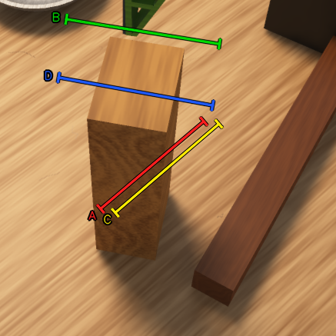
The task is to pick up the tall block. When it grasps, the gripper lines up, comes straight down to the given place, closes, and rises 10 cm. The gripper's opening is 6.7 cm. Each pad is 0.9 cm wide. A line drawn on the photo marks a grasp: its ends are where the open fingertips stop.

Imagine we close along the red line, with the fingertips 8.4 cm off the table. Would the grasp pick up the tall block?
No.
